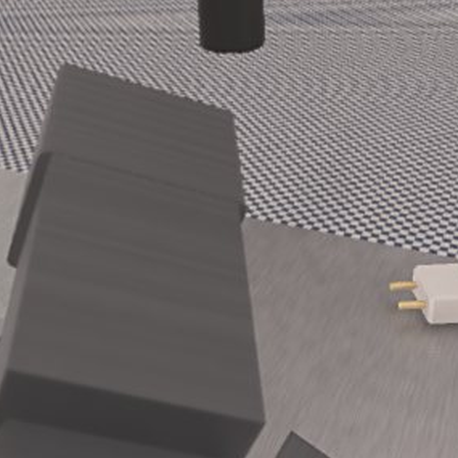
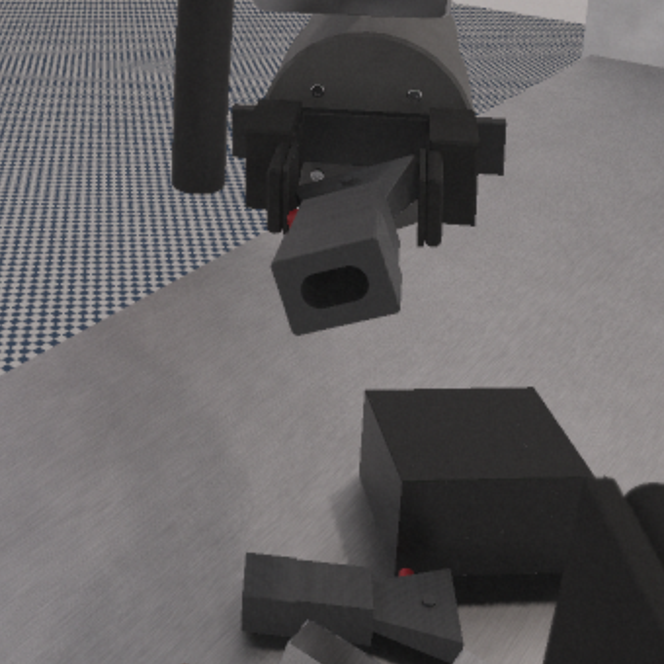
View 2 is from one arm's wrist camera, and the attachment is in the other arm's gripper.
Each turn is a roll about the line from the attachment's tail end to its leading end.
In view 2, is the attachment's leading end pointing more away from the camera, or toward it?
toward

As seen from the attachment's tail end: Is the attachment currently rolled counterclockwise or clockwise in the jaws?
clockwise

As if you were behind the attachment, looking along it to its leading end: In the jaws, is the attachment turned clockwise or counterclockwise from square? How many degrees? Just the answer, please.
clockwise, 19.3 degrees

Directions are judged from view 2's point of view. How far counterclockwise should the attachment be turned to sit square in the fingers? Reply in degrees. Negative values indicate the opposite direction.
-19.3

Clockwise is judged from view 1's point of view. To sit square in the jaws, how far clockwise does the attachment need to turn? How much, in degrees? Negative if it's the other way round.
-19.3

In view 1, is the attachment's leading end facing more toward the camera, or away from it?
away
